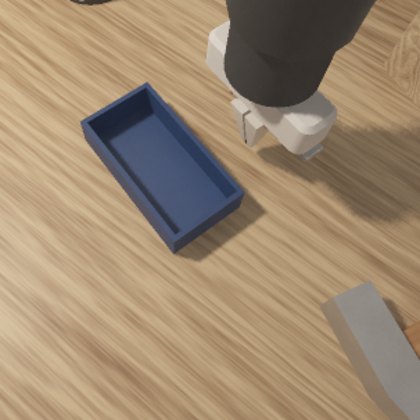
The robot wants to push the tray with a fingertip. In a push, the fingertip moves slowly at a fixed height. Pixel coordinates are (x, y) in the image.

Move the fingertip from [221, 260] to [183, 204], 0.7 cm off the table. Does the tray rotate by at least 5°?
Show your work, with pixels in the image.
In the image, it goes mostly up.
The center of mass is at [159, 167].
The push's line passes through the center of mass.
Pushing up, through the center of mass, slides it with almost no turn.
Answer: No.
